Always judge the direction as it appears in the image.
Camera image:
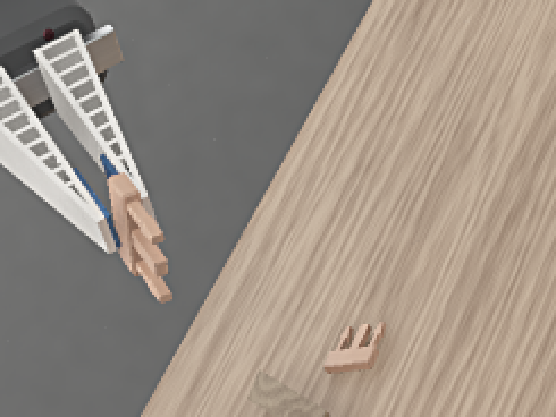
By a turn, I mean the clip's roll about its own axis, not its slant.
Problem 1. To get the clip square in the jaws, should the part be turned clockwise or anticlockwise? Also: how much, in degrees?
Anticlockwise, 10°
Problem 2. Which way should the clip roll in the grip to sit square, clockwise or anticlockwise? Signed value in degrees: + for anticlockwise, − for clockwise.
10
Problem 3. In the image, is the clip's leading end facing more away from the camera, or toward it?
Toward
